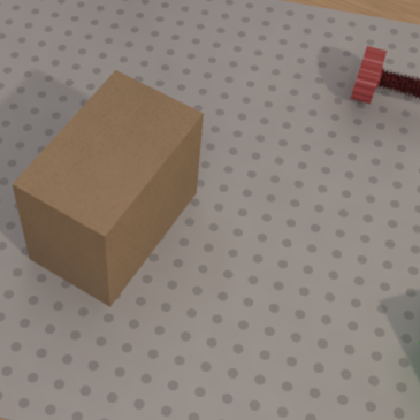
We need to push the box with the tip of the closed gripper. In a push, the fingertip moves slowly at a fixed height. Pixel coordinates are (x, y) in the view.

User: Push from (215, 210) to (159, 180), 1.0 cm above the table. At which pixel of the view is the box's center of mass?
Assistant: (112, 189)

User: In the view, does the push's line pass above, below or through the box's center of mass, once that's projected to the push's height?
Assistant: Above it

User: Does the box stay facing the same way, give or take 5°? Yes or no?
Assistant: No
